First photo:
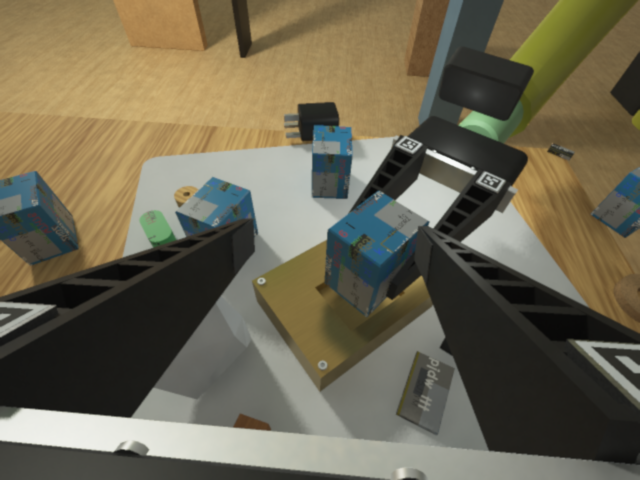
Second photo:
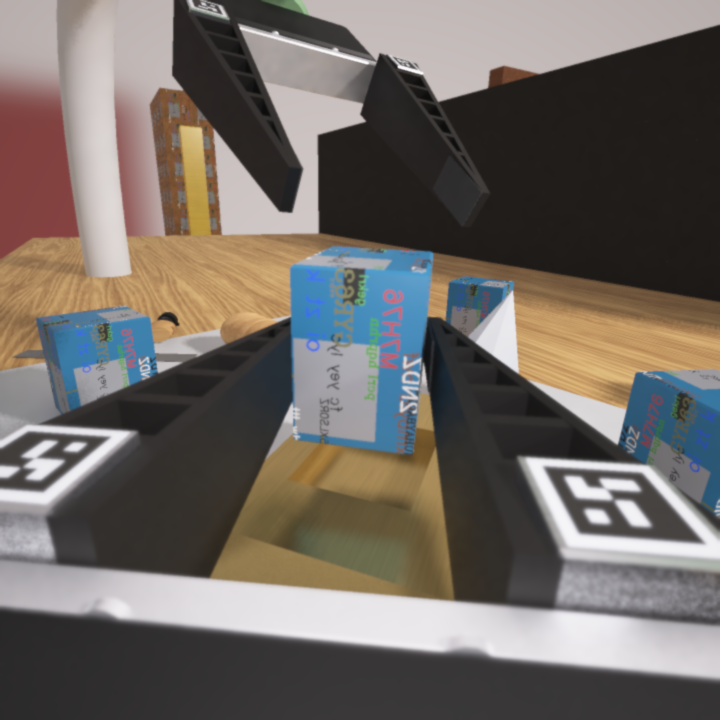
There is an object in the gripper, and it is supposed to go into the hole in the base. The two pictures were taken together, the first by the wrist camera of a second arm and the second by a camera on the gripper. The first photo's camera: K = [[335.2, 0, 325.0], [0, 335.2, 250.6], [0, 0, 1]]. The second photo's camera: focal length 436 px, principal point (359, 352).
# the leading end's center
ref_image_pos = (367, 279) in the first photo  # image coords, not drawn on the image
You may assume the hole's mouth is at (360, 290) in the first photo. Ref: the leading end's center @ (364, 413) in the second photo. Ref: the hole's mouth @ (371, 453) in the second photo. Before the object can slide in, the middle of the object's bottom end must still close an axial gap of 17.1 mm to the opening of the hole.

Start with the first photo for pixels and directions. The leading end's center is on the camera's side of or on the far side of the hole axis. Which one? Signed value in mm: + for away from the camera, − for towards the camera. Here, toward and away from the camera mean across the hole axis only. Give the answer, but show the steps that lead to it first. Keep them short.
The first photo: leading end at (367, 279), hole at (360, 290)
The second photo: leading end at (364, 413), hole at (371, 453)
Let g be the gap along the axis, d the offset away from the first photo's camera, and s the offset to the right in the first photo
s ≈ 3.2 mm
In the first photo it looks 8.5 mm out along the axis: 0.53 g + 0.85 d - 0.01 s = 8.5
In the second photo it looks 14.2 mm out along the axis: 0.85 g - 0.5 d - 0.19 s = 14.2
Solving: g = 17.1 mm, d = -0.6 mm
=> -0.6

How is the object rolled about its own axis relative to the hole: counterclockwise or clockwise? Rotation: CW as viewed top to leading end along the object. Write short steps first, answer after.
Across its leading end, its midline runs from (347, 264) to (387, 295)
Matched to the hole, that would run from (350, 262) to (384, 297)
So it's rolled about 10° counterclockwise
=> Counterclockwise

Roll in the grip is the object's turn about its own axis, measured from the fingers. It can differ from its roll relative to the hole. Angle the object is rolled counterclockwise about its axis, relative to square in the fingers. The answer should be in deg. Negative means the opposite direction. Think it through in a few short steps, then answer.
Across its leading end, its midline runs from (347, 264) to (387, 295)
Square in the fingers, that would run from (346, 266) to (389, 293)
So it's rolled about 5° clockwise
=> -5

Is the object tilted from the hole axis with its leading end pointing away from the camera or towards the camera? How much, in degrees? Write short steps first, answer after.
If it were straight, the object would be seen about 34° from end-on
It's seen about 35° from end-on
Its top leans 35 - 34 = 1° away from the camera, so its leading end points towards the camera
=> 1 degree towards
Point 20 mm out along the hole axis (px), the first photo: (363, 275)
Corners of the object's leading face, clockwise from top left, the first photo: (326, 283), (367, 247), (406, 275), (366, 316)
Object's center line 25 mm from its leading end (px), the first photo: (372, 258)
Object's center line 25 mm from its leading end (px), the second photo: (367, 350)
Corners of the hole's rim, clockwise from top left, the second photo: (345, 413), (441, 432), (410, 511), (287, 479)
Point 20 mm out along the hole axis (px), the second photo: (373, 406)
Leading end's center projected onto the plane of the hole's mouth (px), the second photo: (363, 454)
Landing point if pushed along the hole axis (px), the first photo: (364, 291)

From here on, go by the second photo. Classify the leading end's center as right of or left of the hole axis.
Left

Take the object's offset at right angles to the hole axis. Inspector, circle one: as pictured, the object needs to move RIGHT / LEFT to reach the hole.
Right
